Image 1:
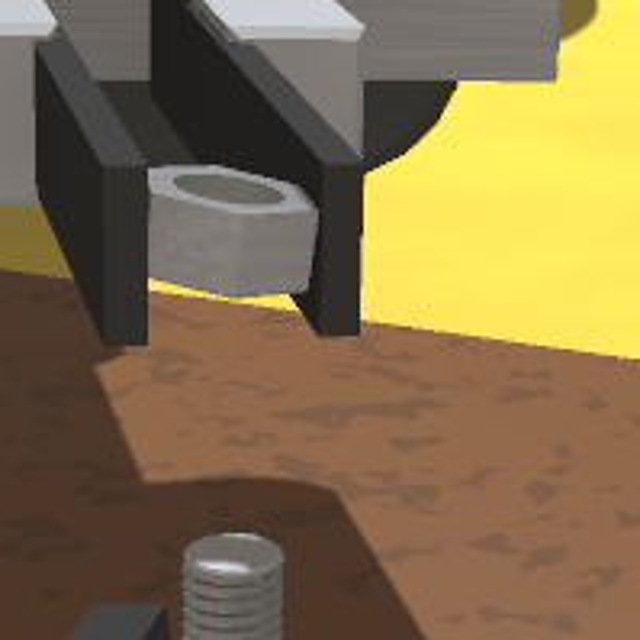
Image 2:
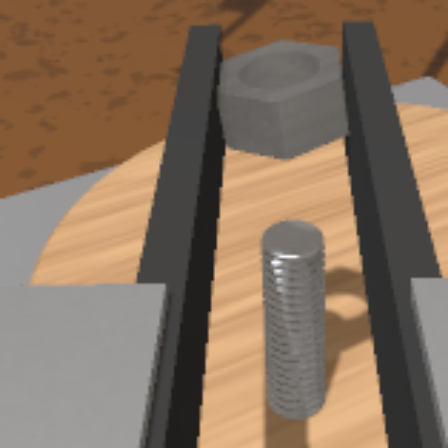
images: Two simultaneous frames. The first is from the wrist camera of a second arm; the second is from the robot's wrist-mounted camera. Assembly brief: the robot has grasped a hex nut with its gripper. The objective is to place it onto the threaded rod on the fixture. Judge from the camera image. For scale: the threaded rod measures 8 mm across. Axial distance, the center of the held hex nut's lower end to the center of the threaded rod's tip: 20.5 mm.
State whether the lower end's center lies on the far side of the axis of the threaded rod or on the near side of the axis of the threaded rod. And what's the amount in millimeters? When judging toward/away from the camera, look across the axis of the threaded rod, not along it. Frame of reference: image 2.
8.5 mm to the near side
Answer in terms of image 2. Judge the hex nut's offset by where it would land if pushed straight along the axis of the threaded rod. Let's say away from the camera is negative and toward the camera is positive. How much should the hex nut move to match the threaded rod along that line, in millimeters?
-8.5 mm
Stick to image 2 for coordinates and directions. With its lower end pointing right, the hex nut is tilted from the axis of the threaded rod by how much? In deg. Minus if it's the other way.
+7
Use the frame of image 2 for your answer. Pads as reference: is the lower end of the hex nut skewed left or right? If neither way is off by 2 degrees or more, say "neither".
Right
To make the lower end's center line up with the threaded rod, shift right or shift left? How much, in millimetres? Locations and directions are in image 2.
0.2 mm right
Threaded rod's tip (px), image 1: [233, 551]
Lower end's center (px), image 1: [218, 272]
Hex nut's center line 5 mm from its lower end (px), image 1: [226, 211]
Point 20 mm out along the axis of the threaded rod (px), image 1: [236, 311]
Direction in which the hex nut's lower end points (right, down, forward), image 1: [-0.21, 0.93, 0.30]
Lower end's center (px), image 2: [288, 125]
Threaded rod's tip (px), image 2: [292, 237]
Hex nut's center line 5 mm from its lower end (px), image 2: [281, 84]
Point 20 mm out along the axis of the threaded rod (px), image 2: [289, 93]
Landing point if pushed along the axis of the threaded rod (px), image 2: [292, 282]
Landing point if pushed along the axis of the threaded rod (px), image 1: [216, 510]
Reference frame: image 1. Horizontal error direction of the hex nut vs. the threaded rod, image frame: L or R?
L
